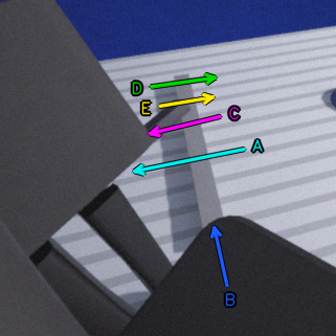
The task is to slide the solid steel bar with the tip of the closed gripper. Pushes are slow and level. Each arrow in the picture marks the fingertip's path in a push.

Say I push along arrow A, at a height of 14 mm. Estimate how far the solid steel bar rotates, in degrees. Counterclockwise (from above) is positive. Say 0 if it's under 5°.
-45
